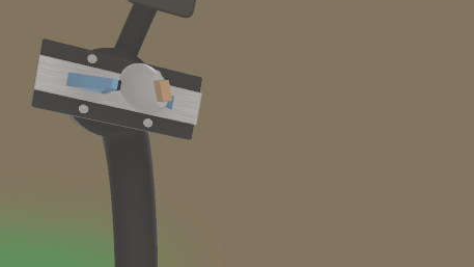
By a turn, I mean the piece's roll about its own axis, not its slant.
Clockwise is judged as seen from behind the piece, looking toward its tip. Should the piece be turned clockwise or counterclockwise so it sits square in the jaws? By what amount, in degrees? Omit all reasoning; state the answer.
21° counterclockwise

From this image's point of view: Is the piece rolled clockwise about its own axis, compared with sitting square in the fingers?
no

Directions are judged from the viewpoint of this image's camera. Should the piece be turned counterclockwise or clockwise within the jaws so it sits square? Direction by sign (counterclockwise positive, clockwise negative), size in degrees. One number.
-21

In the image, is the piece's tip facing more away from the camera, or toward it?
toward

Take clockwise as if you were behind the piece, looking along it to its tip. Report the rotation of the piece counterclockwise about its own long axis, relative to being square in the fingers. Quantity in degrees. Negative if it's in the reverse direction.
-21
